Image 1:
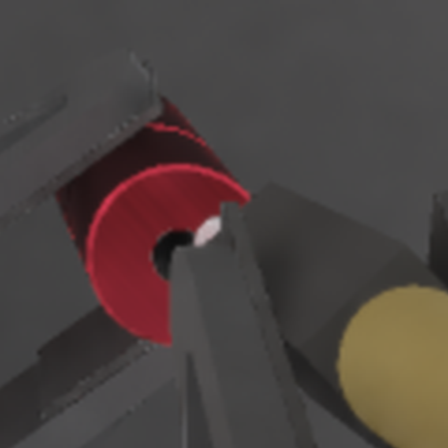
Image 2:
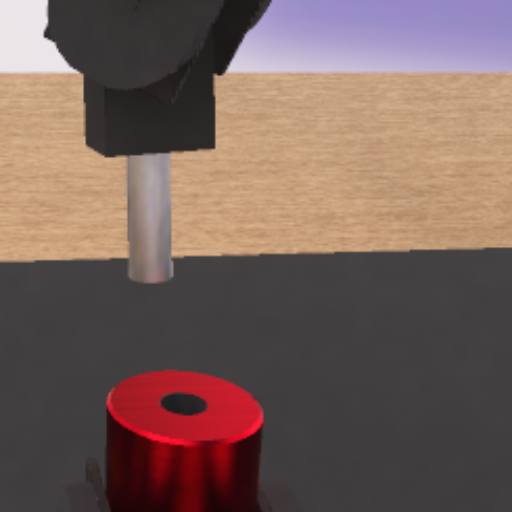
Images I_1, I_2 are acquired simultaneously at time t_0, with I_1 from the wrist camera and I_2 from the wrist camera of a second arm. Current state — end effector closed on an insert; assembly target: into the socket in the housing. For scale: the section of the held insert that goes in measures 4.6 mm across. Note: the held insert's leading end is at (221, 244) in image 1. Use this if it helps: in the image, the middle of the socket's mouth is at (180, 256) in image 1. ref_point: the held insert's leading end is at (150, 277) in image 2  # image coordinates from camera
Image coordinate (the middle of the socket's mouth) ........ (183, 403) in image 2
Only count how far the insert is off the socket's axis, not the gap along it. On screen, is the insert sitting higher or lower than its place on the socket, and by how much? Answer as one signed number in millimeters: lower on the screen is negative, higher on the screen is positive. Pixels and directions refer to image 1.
+5.0 mm
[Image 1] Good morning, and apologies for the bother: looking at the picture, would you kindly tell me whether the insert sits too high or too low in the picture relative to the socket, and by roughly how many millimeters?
Too high, by 5.0 mm
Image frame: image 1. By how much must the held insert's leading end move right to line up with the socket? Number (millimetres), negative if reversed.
-1.0
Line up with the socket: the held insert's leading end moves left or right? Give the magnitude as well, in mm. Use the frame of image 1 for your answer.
1.0 mm left
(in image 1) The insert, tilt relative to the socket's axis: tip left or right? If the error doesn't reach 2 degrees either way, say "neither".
Left
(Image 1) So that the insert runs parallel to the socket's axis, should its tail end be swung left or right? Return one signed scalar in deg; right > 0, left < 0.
-5.2
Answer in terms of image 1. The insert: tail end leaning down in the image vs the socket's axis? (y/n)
No
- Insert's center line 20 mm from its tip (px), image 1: (299, 292)
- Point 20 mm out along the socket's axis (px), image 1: (223, 327)
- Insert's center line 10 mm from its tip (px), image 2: (148, 190)
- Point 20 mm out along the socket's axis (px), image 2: (191, 237)
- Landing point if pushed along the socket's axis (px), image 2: (146, 387)
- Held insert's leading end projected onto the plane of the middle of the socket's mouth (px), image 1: (192, 202)
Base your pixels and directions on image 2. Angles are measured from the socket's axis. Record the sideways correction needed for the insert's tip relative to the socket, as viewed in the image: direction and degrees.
Left, 3.1°
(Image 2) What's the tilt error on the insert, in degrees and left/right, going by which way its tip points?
3.1° right
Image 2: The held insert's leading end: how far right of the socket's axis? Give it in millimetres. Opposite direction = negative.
-4.1
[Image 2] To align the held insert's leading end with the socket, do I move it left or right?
Right
